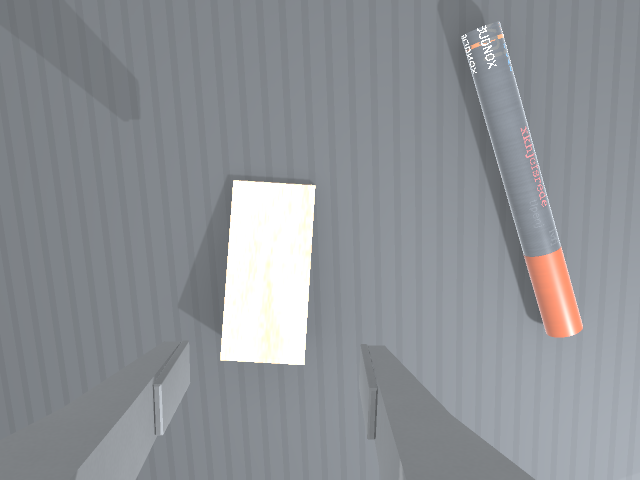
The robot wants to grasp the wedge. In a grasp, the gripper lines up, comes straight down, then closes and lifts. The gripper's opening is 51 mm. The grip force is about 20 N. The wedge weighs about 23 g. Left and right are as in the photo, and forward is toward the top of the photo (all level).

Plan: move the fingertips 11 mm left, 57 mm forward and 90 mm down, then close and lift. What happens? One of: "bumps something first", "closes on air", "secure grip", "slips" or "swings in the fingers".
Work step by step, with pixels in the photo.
Open fingertips: (208, 157) and (322, 160)
Their height above the table: 3 mm
Way in: clear.
Between the pads: nothing. They close 4 mm to the side of it.
Answer: closes on air

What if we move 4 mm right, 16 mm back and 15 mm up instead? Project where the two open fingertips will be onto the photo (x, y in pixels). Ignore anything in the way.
(193, 437) and (375, 440)

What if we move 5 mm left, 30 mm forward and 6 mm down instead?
(174, 259) and (343, 263)

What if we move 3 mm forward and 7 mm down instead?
(195, 342) and (357, 346)

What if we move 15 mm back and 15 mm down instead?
(203, 384) and (355, 387)

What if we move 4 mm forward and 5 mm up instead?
(185, 357) and (361, 361)

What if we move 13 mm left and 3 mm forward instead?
(146, 353) and (316, 356)

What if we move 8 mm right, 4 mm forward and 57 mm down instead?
(243, 295) and (369, 297)

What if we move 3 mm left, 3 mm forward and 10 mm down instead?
(186, 339) and (346, 342)
